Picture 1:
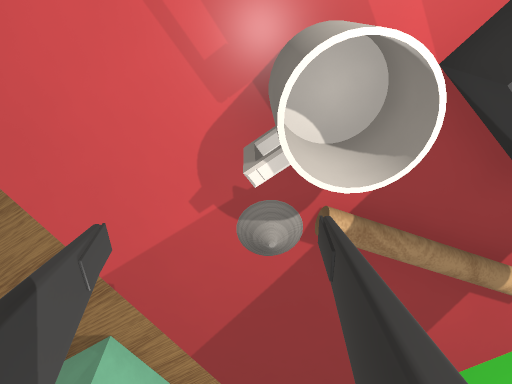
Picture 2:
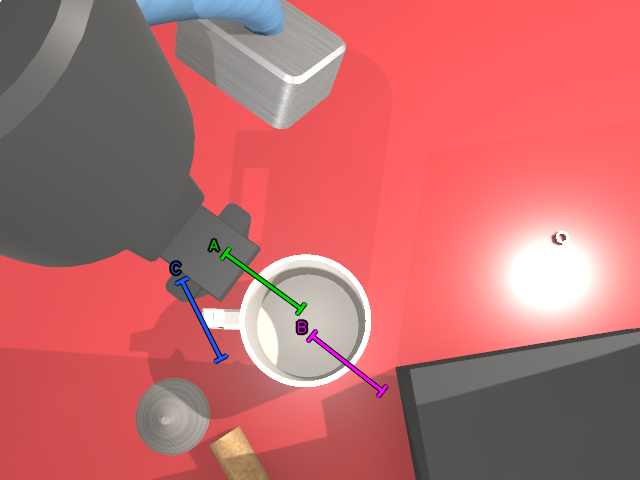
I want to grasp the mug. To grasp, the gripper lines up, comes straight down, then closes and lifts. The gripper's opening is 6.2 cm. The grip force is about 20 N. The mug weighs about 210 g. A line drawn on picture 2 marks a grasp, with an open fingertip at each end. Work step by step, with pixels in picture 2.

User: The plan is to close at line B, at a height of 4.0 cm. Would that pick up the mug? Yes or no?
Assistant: Open fingertips: [312, 336] and [382, 391]
Way in: clear.
The fingers overlap it by 3.6 cm from their tips.
Width at the pads: 0.5 cm
Once gripped, the pads press on it head-on.
Weight: about 210 g
Center of mass: [299, 322], 4.5 cm horizontally from the middle of where it's gripped
The pads can hold that.
Answer: Yes
